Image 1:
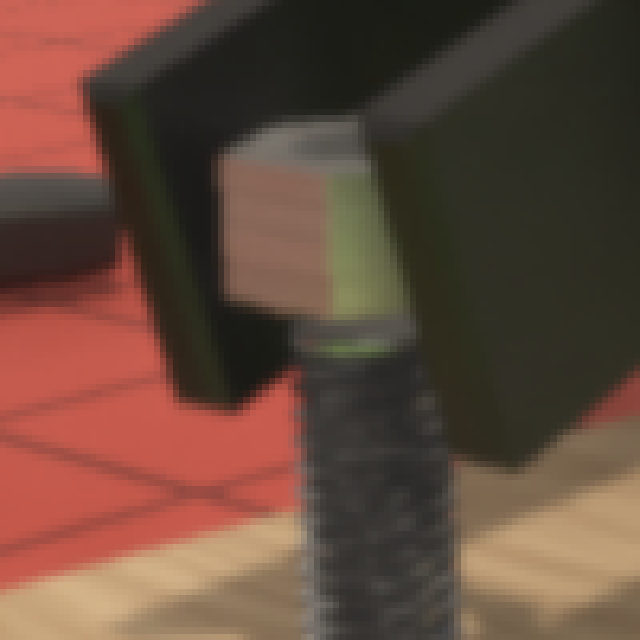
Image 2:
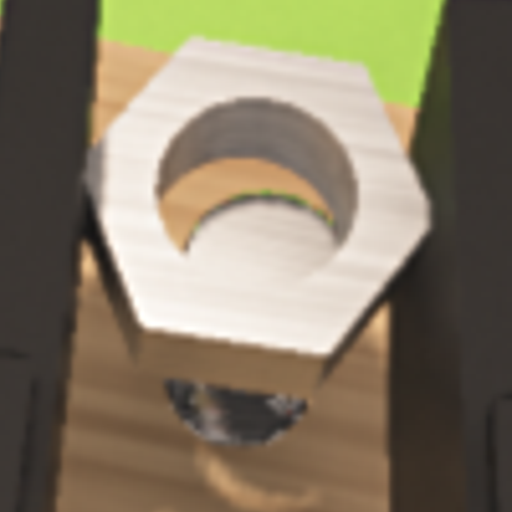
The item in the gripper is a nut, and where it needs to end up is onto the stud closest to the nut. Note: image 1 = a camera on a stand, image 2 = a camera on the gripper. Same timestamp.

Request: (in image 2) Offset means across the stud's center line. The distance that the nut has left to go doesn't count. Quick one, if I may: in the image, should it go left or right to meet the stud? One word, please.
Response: right
